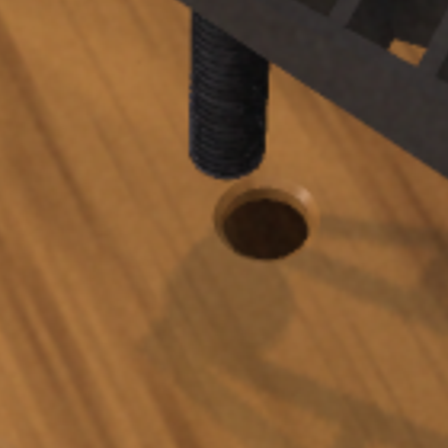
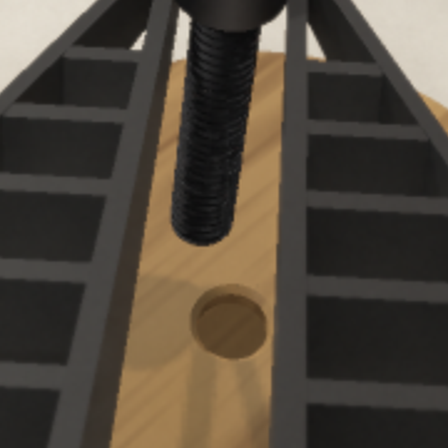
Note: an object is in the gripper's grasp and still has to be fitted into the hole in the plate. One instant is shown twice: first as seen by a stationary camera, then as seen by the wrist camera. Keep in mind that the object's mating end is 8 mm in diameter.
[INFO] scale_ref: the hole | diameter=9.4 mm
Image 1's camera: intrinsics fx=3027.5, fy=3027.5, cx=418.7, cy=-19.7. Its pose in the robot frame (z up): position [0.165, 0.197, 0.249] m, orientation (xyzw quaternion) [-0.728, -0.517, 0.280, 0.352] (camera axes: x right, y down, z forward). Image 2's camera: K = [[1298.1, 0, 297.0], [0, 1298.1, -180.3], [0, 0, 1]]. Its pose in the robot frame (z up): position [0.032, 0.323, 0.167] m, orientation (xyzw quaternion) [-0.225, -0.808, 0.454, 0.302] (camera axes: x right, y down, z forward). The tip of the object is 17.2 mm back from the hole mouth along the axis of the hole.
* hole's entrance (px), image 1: [266, 218]
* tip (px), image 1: [226, 150]
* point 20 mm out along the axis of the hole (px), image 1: [273, 101]
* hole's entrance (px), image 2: [233, 322]
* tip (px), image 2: [201, 220]
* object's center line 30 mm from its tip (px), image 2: [222, 52]
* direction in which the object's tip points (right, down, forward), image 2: [-0.12, 0.80, 0.59]
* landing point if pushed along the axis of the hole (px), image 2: [191, 301]
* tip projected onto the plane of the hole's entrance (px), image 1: [223, 249]
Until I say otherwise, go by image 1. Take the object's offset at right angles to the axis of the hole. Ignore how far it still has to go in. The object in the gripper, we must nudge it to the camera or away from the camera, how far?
Away from the camera, 4.3 mm.
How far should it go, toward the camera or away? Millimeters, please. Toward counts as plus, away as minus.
-4.3 mm
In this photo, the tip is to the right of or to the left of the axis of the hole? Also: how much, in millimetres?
left, 4.4 mm
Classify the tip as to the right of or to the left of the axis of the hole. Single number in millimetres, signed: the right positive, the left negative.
-4.4
